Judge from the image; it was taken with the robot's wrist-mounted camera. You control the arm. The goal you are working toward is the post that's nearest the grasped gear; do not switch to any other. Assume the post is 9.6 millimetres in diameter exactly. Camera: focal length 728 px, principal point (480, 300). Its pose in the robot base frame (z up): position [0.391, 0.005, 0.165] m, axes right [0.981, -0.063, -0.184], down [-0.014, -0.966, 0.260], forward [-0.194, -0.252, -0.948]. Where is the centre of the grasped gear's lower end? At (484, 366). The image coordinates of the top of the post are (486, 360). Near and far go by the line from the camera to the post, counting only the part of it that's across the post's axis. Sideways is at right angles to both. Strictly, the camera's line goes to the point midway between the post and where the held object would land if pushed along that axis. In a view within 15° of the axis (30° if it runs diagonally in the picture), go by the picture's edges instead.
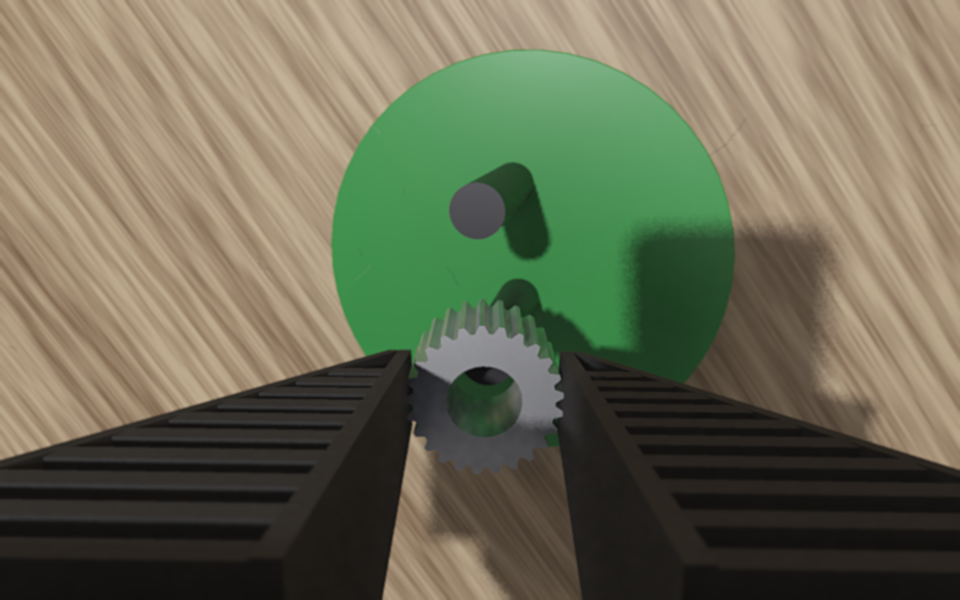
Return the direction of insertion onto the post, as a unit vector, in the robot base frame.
[0.00, 0.00, -1.00]

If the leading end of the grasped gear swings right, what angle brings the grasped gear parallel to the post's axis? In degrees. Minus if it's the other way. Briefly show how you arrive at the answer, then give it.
Leading end at (484, 366)
10 mm back along its center line: (484, 388)
If it were straight, that would be at (473, 388)
The difference has a component of 9.5 px right
At about 6.24 px/mm, that's 9.5 / 6.24 = 1.5 mm
Its rear end leans asin(1.5 / 10) = 9° that way, so its leading end points left
Answer: 9

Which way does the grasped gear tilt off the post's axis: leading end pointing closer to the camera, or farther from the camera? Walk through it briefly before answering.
Leading end at (484, 366)
10 mm back along its center line: (484, 388)
If it were straight, that would be at (473, 388)
The difference has a component of 4.7 px closer to the camera
At about 5.71 px/mm, that's 4.7 / 5.71 = 0.8 mm
Its rear end leans asin(0.8 / 10) = 5° that way, so its leading end points farther from the camera
Answer: Farther

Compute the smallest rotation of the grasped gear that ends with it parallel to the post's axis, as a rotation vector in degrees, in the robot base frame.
[0, -10, 0]

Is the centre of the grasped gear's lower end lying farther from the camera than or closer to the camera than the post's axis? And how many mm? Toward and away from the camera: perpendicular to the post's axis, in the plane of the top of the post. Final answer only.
Farther, 0.3 mm

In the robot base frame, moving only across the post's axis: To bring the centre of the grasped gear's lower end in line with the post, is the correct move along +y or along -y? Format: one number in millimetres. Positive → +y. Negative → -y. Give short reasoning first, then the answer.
Move right ≈ -0.2 mm, along [0.87, -0.49, 0.00]
Move farther from the camera ≈ -0.3 mm, along [-0.49, -0.87, 0.00]
y: -0.2 × -0.49 + -0.3 × -0.87 = 0.4 mm
Answer: 0.4

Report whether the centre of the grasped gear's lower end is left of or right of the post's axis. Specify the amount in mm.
Right, 0.2 mm

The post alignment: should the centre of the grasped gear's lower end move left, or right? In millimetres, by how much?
Left, 0.2 mm
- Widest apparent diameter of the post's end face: 54 px
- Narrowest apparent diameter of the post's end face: 50 px
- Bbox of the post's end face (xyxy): [460, 334, 513, 385]
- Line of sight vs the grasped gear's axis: 20°
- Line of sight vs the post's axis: 22°
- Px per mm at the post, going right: 5.7
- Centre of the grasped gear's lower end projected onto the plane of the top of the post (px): (487, 362)
